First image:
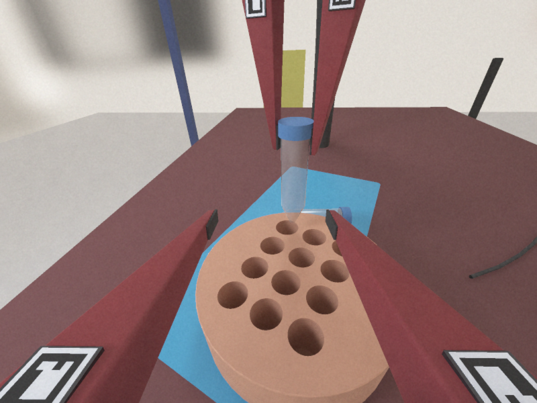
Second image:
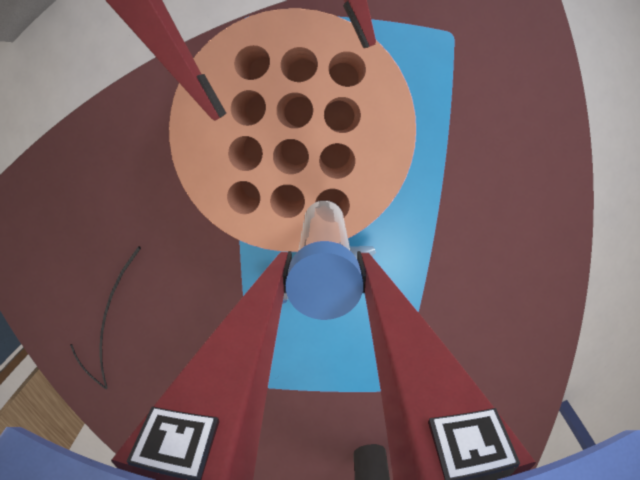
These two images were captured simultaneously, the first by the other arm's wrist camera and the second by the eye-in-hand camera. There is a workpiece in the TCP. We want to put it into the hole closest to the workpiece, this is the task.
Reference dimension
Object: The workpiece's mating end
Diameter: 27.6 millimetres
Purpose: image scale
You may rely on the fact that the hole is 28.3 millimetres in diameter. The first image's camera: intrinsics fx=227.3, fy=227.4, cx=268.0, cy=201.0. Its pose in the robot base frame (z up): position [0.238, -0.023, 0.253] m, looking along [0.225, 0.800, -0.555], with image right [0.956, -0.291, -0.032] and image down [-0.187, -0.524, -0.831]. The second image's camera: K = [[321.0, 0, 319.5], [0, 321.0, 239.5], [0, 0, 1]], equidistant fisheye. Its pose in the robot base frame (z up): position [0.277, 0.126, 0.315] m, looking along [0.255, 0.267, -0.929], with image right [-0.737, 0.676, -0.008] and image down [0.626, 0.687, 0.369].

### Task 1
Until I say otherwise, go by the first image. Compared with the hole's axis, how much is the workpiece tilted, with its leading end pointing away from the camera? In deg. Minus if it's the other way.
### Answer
0
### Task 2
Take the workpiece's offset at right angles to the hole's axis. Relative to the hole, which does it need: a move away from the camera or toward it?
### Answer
away
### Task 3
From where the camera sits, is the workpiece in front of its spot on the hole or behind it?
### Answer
in front
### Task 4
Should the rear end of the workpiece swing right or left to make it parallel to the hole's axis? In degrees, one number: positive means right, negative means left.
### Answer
0
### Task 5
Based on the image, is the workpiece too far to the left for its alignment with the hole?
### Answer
No
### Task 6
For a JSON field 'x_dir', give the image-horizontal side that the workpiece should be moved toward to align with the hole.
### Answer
left
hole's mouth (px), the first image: [287, 227]
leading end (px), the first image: [292, 220]
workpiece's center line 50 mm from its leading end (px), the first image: [293, 185]
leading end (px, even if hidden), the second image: [323, 209]
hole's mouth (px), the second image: [332, 205]
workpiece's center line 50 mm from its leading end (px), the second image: [323, 232]
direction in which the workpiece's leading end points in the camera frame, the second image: [0.01, -0.37, 0.93]
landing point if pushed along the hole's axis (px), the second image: [323, 205]
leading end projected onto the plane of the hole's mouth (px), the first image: [292, 228]
